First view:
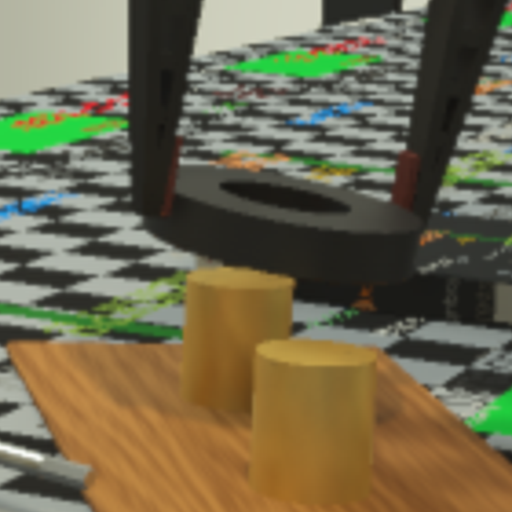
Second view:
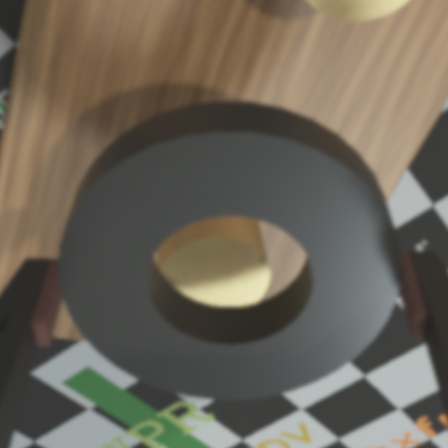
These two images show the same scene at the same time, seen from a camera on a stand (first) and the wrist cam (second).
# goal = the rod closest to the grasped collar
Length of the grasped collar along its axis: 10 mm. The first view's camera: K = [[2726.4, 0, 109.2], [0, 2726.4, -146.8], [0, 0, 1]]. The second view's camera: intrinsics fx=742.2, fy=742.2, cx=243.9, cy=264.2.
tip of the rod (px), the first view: (239, 278)
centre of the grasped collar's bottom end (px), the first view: (276, 247)
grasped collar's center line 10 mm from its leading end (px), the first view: (285, 197)
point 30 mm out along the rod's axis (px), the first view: (247, 129)
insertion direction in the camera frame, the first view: [-0.05, 1.00, 0.04]
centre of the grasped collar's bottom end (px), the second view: (230, 247)
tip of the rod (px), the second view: (214, 280)
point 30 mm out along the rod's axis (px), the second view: (230, 405)
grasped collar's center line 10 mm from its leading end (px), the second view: (230, 284)
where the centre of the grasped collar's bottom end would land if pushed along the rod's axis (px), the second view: (224, 213)
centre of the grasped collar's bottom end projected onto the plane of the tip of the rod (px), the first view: (274, 294)

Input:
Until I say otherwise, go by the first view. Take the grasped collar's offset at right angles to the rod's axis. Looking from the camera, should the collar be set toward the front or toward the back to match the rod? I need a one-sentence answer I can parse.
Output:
It should be set toward the back.

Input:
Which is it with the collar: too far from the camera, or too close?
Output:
Too close to the camera, 14.8 mm.

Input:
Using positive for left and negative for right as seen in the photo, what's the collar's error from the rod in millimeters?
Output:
-6.9 mm

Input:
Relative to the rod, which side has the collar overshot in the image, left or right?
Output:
Right

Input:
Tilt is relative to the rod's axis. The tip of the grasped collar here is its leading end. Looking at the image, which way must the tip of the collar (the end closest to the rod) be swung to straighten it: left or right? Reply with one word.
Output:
right

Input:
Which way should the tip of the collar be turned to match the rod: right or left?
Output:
Right

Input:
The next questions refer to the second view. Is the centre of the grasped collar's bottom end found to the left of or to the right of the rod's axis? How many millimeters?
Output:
3.7 mm right

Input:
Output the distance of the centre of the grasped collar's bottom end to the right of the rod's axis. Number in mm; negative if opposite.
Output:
3.7

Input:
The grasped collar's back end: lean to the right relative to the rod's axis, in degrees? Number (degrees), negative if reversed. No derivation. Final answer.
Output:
-5.3

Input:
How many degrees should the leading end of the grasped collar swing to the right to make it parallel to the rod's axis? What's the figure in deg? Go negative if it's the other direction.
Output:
-5.3
